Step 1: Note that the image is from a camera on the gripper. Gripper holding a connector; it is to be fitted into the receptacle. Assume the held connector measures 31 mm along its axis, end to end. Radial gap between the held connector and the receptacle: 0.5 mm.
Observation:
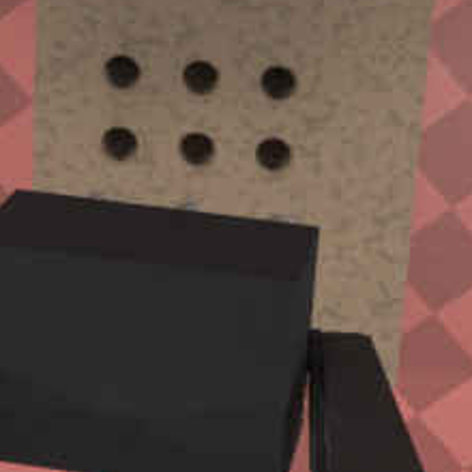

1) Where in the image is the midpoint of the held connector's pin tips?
[184, 263]
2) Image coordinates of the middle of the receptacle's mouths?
[197, 116]
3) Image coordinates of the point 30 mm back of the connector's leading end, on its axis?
[123, 368]
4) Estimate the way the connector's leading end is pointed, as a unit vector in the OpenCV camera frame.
[0.12, -0.12, 0.99]
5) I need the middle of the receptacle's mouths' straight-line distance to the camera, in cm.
22.3 cm
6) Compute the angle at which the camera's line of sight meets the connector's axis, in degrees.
25.2 degrees
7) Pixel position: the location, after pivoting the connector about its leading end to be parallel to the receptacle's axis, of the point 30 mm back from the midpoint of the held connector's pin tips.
[155, 407]
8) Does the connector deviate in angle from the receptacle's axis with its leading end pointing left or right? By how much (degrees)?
right, 8.2 degrees
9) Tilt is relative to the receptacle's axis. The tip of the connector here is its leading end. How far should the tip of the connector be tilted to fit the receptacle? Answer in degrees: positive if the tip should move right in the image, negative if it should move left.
-8.2°
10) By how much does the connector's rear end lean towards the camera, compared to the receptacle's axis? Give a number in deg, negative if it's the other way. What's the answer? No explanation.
7.1
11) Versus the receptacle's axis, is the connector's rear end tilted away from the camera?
no
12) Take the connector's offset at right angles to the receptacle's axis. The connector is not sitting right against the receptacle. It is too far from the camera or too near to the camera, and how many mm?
Too far from the camera, by 3.3 mm.
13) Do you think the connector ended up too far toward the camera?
No
